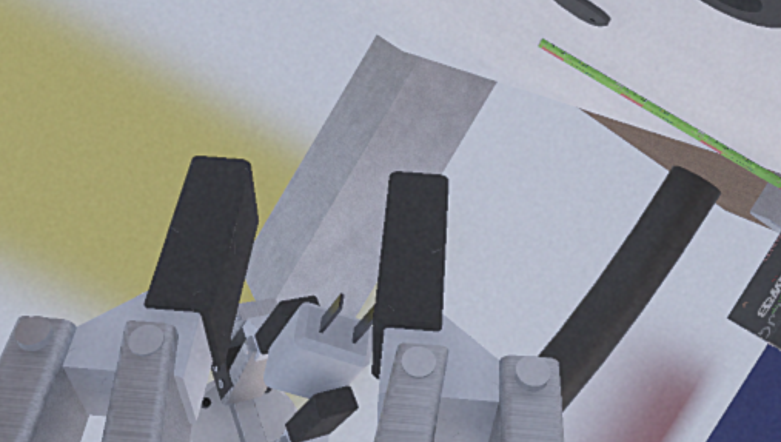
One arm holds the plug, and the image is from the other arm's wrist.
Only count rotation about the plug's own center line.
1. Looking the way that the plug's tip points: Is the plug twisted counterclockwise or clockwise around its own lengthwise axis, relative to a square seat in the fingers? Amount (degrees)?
Counterclockwise, 30.7°
